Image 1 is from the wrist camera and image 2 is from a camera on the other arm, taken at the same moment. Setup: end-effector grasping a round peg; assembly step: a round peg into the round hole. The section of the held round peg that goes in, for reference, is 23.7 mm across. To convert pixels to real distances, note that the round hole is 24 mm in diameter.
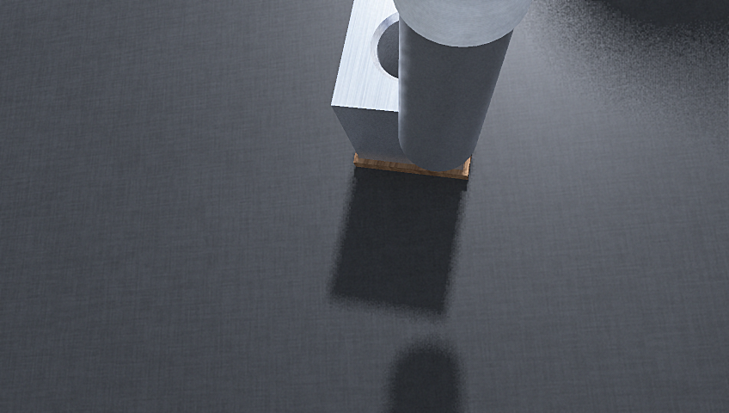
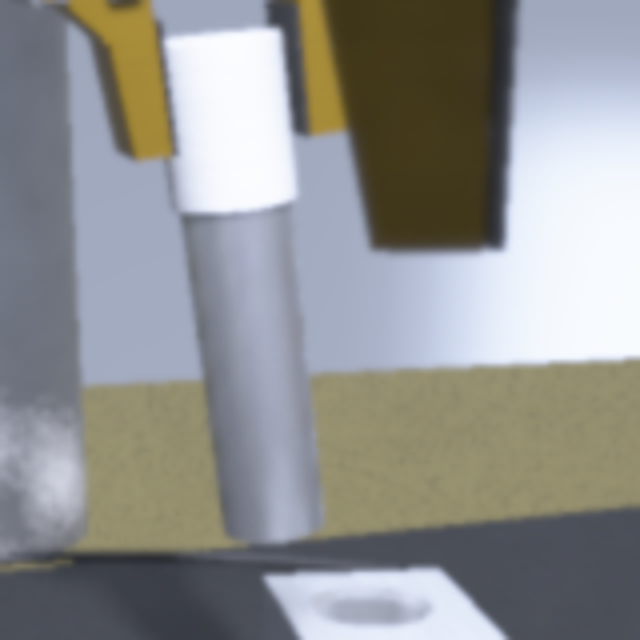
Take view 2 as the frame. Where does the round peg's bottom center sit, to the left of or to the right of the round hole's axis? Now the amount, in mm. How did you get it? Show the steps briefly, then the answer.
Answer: Bottom at (274, 526), round hole at (370, 606)
Gap along the axis ≈ 8.8 mm
Pushed straight in, it lands at (273, 562)
Its miss has a component of 96.9 px to the left
Scale that way ≈ 4.39 px/mm
Offset = 96.9 / 4.39 = 22.1 mm
Answer: Left, 22.1 mm
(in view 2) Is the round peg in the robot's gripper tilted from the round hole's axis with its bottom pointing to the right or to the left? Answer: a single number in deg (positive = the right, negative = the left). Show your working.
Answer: Bottom at (274, 526)
50 mm back along its center line: (247, 304)
If it were straight, that would be at (276, 301)
The difference has a component of 28.7 px to the left
At about 4.59 px/mm, that's 28.7 / 4.59 = 6.3 mm
Its top leans asin(6.3 / 50) = 7° that way, so its bottom points to the right
Answer: 7
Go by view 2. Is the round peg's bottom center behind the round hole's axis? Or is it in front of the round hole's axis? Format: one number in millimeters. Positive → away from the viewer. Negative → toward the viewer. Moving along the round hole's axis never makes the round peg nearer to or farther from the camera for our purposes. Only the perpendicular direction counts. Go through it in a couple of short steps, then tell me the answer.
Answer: View 2: bottom at (274, 526), round hole at (370, 606)
View 1: bottom at (437, 134), round hole at (411, 44)
Let g be the gap along the axis, d the offset away from view 2's camera, and s the offset to the right in view 2
s ≈ -22.1 mm
In view 2 it looks 17.5 mm out along the axis: 0.95 g + 0.31 d + 0.01 s = 17.5
In view 1 it looks -27.1 mm out along the axis: 0.53 g - 0.71 d + 0.46 s = -27.1
Solving: g = 8.7 mm, d = 30.4 mm
Answer: 30.4
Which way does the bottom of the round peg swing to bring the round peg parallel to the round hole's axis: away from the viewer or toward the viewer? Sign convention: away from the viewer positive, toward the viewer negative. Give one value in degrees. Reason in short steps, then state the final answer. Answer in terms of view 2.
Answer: If it were straight, the round peg would be seen about 75° from end-on
It's seen about 72° from end-on
Its top leans 75 - 72 = 3° toward the viewer, so its bottom points away from the viewer
Answer: -3
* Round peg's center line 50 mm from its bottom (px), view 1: (452, 44)
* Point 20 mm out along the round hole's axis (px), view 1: (403, 9)
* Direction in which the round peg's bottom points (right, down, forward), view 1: [0.05, 0.29, 0.96]
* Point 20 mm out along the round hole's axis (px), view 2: (373, 516)
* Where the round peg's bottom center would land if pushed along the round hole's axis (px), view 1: (439, 145)
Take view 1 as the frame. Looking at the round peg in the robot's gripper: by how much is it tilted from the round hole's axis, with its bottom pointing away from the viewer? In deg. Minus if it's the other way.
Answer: 1
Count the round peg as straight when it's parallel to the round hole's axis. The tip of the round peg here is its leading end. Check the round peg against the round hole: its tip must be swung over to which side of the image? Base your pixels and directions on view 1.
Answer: Right
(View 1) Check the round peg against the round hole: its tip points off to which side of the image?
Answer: Left
